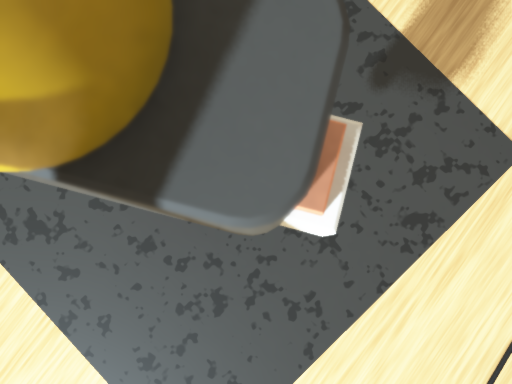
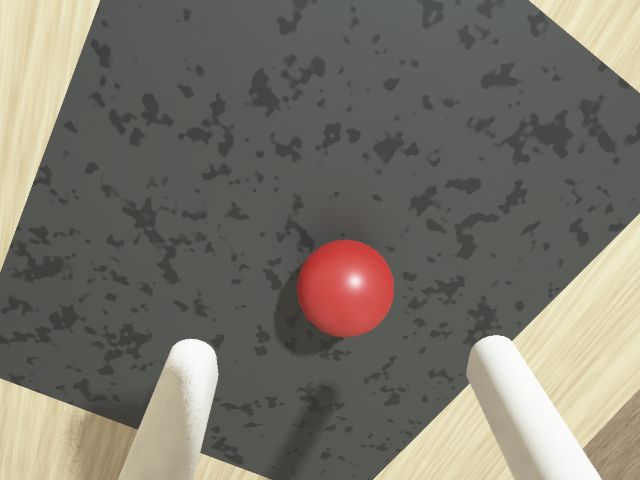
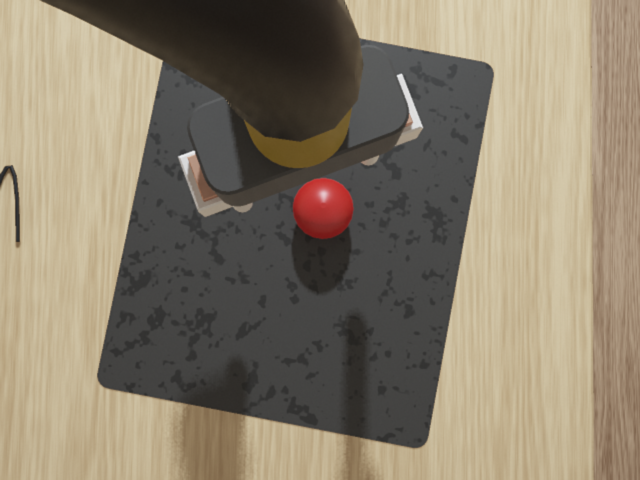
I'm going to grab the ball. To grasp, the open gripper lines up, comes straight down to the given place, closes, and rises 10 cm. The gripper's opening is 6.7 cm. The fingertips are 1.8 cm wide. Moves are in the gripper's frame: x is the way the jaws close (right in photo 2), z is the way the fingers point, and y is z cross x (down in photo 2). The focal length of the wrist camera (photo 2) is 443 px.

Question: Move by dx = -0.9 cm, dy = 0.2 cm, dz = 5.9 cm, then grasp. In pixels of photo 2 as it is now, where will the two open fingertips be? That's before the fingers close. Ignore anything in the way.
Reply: (221, 262) and (394, 261)

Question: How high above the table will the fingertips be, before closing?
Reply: 2.4 cm

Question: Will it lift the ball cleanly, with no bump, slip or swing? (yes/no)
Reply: no

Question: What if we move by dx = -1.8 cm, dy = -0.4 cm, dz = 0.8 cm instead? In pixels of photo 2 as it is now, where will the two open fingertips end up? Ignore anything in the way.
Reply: (155, 333) and (395, 330)

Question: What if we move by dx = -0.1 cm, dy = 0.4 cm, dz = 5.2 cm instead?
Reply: (240, 275) and (417, 274)
